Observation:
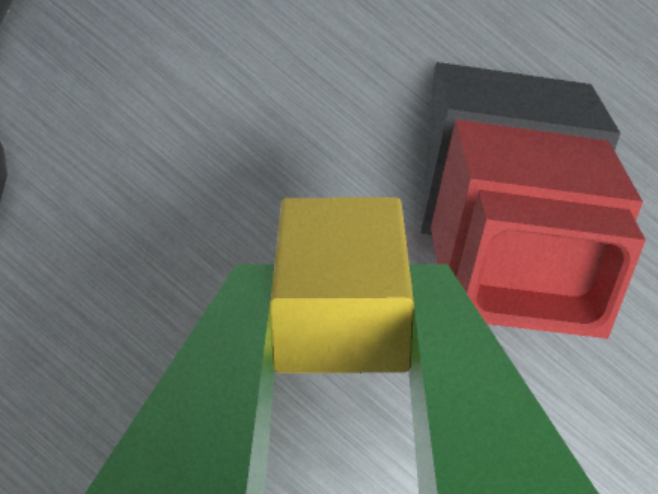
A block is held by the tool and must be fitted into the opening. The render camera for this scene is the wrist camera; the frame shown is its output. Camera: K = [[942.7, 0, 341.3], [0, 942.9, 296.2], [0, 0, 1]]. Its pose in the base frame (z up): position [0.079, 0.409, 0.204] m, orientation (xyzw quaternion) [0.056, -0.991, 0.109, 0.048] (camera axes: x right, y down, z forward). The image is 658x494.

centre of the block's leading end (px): [341, 231]
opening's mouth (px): [550, 281]
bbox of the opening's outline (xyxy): [473, 231, 630, 328]
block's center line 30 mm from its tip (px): [341, 332]
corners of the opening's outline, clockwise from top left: [495, 231], [630, 248], [600, 328], [473, 313]
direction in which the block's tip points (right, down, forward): [0.00, -0.55, 0.84]
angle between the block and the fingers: 1°
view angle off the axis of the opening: 35°
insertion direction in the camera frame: [0.00, -0.56, 0.83]
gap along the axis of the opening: 5.6 mm
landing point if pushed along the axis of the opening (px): [341, 215]
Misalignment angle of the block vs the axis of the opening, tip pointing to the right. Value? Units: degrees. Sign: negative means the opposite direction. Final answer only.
0
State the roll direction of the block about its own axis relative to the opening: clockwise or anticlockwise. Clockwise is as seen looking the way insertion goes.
anticlockwise
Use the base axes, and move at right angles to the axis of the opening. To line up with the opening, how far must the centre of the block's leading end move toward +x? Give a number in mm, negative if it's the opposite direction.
-40.5
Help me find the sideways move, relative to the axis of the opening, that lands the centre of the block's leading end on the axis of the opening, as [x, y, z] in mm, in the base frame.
[-40.5, 5.6, -5.9]
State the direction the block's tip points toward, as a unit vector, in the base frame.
[0.00, -0.72, -0.70]
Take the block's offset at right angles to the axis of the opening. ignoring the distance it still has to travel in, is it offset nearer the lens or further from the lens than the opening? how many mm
nearer the lens, 22.0 mm
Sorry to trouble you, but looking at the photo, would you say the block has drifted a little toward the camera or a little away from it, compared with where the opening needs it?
toward
